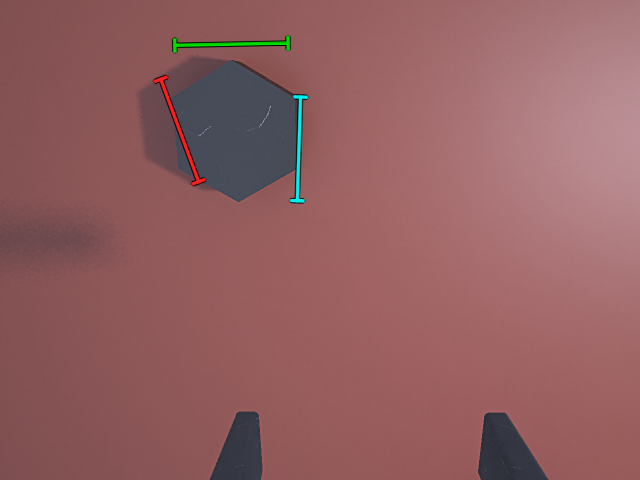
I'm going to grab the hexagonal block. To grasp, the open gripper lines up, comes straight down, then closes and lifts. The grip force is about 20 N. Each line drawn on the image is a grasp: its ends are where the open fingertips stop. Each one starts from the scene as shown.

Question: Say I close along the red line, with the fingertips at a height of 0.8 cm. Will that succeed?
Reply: No.

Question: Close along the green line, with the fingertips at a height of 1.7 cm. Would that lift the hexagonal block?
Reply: No.
